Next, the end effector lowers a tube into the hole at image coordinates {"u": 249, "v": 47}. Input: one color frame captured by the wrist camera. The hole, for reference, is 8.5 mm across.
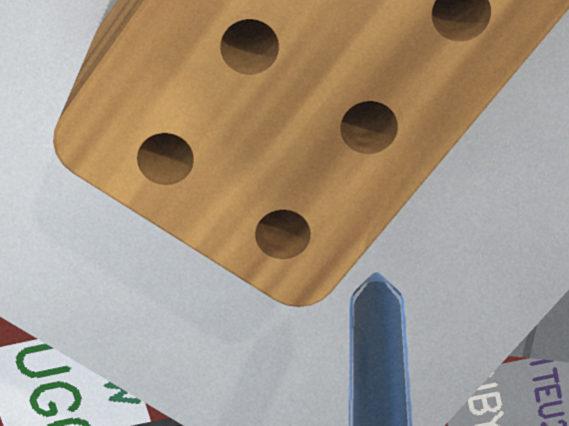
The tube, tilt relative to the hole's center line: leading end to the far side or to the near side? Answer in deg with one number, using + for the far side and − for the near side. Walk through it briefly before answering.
If it were straight, the tube would be seen about 31° from end-on
It's seen about 32° from end-on
Its tail end leans 32 - 31 = 1° to the far side, so its leading end points to the near side
=> -1
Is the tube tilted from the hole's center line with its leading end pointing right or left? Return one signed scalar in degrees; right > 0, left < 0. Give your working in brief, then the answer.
Leading end at [376, 278]
30 mm back along its center line: [379, 406]
If it were straight, that would be at [401, 399]
The difference has a component of 22.2 px left
At about 7.88 px/mm, that's 22.2 / 7.88 = 2.8 mm
Its tail end leans asin(2.8 / 30) = 5° that way, so its leading end points right
=> 5
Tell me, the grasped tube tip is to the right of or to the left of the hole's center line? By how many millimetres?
right, 14.2 mm
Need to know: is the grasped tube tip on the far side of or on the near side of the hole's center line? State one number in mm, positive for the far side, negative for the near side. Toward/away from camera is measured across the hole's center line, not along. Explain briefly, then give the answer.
Leading end at [376, 278], hole at [249, 47]
Gap along the axis ≈ 2.8 mm
Pushed straight in, it lands at [374, 268]
Its miss has a component of 235.1 px to the far side
Scale that way ≈ 6.11 px/mm
Offset = 235.1 / 6.11 = 38.5 mm
=> 38.5
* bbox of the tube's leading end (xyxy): [369, 272, 383, 283]
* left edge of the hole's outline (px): [220, 50]
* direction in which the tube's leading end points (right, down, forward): [0.09, -0.35, 0.93]
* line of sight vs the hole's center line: 19°
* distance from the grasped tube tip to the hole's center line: 41.0 mm
